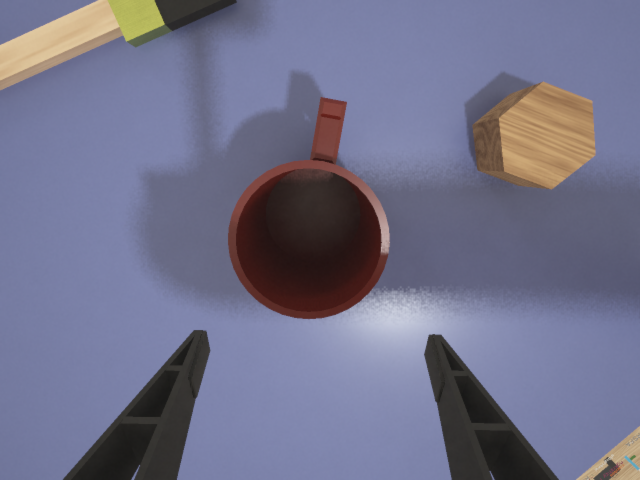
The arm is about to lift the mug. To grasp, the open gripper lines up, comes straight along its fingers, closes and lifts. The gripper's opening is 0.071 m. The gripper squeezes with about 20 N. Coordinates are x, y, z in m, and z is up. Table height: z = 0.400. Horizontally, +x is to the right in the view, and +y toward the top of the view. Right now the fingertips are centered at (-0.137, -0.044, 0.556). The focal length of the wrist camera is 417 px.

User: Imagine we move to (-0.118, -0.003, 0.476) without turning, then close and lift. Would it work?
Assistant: Yes.

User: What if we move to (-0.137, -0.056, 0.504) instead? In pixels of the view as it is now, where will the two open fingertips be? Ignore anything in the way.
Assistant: (240, 317) and (396, 320)

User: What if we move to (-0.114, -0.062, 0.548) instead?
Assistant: (282, 377) and (483, 381)
